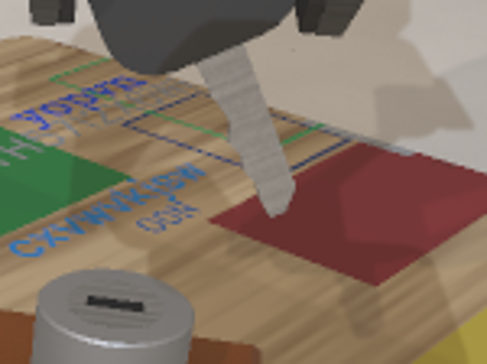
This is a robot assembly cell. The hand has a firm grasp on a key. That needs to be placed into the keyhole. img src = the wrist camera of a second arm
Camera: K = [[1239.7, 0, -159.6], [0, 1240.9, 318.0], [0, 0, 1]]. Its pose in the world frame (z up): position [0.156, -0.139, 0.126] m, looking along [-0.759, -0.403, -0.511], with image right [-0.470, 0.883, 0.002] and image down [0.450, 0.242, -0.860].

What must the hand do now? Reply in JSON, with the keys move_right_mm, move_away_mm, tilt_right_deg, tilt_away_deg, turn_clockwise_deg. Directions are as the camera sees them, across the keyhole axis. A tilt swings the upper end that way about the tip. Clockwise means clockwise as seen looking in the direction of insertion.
{"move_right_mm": -19.8, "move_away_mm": -21.3, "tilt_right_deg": 28, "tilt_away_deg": -8, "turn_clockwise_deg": 9}

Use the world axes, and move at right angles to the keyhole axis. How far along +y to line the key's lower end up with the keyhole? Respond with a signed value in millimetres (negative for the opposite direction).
-16

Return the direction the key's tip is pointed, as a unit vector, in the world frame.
[0.03, 0.49, -0.87]

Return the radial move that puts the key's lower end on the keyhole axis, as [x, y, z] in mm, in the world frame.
[24.3, -15.8, 0.0]

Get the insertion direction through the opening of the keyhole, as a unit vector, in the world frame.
[0.00, 0.00, -1.00]

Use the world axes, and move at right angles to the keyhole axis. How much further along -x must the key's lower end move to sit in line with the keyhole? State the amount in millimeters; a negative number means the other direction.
-24

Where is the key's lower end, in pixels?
[276, 212]

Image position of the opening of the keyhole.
[115, 304]

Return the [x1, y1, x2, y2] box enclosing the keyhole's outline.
[85, 295, 145, 313]

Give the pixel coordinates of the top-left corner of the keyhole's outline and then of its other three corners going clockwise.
[87, 295], [145, 303], [143, 313], [85, 305]

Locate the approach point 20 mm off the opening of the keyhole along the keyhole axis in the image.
[133, 172]

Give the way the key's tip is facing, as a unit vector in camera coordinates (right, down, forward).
[0.41, 0.88, 0.22]

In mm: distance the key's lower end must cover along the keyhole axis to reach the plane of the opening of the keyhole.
7 mm

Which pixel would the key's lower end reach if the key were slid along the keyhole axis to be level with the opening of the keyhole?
[267, 257]

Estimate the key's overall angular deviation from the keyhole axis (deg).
29 deg

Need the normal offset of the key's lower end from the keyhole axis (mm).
29 mm
